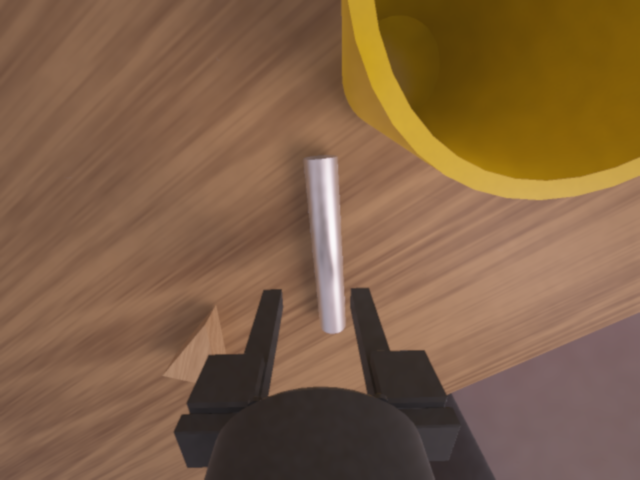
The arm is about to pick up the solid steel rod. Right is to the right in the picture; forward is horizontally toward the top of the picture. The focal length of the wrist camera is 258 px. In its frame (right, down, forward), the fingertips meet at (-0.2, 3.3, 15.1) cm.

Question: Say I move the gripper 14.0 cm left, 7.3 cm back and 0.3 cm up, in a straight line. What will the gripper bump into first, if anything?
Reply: Nothing
